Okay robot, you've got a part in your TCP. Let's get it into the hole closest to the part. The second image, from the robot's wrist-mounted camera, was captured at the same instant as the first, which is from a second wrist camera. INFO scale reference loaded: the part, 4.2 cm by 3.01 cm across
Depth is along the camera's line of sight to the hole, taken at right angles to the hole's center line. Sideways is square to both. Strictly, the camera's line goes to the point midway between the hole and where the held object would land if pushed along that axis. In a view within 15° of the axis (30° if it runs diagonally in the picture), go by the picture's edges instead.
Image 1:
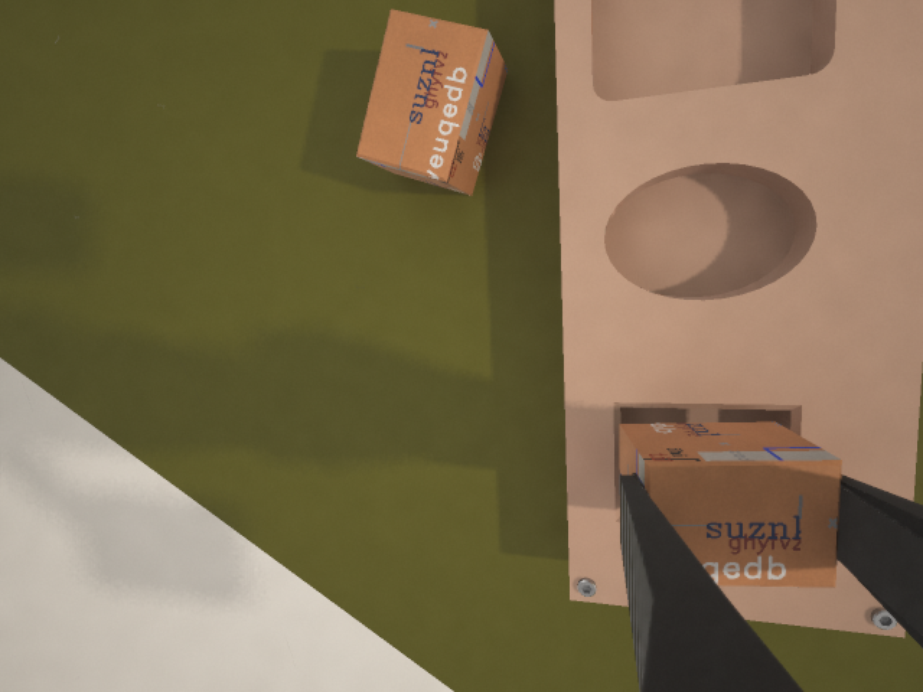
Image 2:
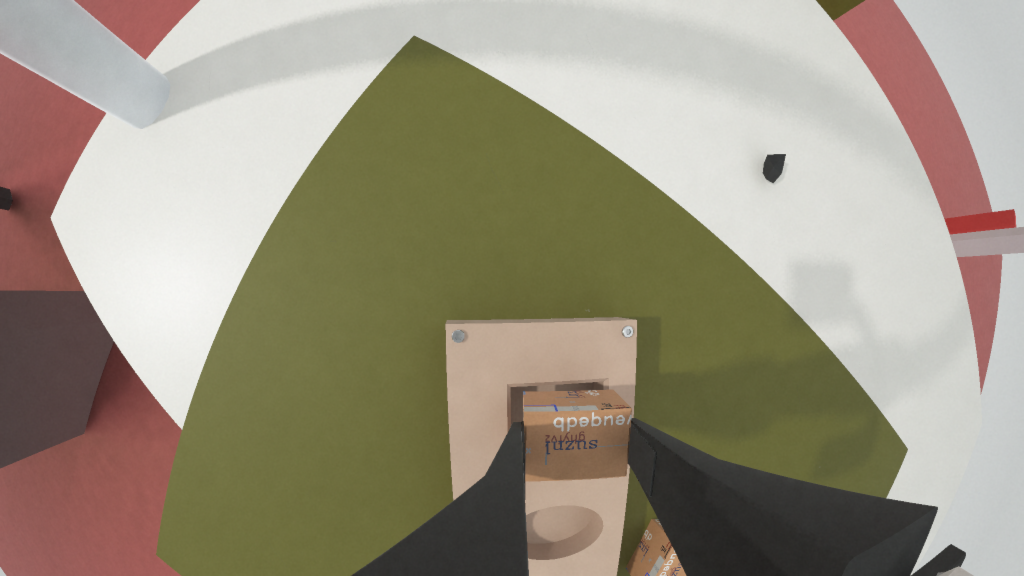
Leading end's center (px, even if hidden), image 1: (694, 473)
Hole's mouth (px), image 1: (703, 467)
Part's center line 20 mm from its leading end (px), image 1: (720, 502)
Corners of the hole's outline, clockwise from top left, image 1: (620, 409), (793, 412), (789, 528), (621, 516)
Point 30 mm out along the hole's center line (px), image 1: (724, 512)
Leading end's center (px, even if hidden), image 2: (567, 421)
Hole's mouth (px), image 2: (559, 419)
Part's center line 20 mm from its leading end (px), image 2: (573, 436)
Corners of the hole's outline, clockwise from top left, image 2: (511, 388), (605, 382), (602, 446), (511, 455)
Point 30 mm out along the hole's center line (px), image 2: (578, 442)
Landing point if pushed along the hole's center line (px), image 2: (565, 418)
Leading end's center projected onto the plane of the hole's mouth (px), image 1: (692, 467)
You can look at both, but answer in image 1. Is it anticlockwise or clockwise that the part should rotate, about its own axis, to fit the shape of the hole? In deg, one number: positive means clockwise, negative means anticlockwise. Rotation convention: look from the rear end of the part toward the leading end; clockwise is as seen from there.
0
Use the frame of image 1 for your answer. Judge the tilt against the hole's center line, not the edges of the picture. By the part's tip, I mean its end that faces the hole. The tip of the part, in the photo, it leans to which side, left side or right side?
left
